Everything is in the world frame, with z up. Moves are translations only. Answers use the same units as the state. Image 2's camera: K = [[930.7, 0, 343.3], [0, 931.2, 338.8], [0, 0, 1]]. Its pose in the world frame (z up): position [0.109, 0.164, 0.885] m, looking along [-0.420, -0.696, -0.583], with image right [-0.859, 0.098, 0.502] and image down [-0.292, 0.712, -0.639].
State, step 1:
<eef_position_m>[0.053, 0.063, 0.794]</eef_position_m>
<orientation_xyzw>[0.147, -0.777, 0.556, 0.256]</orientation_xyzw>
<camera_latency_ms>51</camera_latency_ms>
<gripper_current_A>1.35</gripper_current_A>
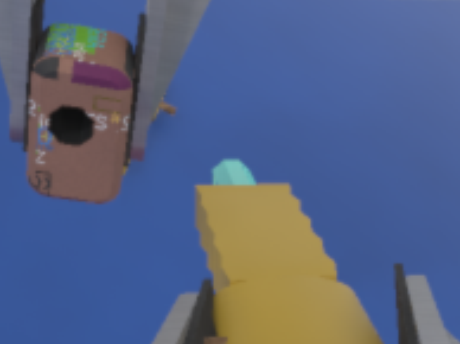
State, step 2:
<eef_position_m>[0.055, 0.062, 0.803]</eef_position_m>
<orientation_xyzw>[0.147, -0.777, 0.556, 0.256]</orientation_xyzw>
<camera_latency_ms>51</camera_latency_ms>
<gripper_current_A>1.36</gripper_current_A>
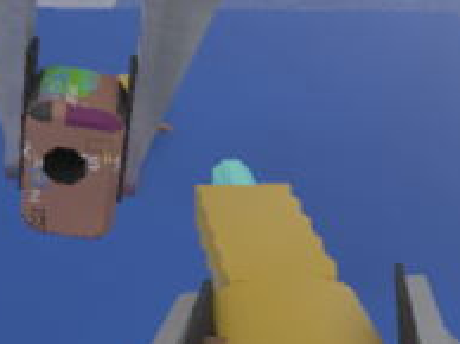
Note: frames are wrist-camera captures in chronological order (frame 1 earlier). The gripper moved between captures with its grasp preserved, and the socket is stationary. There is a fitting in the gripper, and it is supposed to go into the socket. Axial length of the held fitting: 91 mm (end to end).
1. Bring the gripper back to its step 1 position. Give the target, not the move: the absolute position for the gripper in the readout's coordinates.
[0.053, 0.063, 0.794]

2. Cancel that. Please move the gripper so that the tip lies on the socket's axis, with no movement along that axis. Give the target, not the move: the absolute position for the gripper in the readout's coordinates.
[0.085, 0.063, 0.788]
